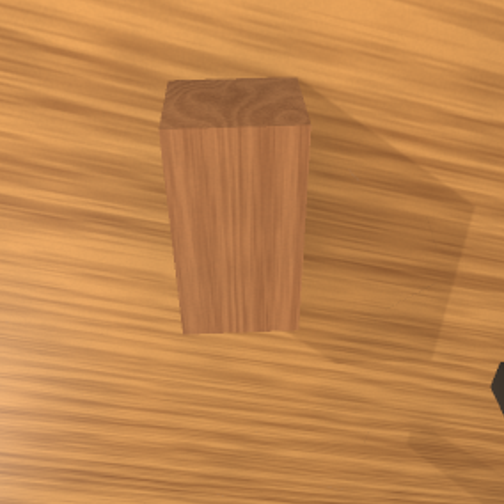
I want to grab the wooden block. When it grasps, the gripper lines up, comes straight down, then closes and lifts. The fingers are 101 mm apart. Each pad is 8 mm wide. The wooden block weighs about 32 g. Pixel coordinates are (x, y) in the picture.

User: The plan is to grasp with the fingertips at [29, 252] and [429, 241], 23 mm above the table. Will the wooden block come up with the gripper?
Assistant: Yes.
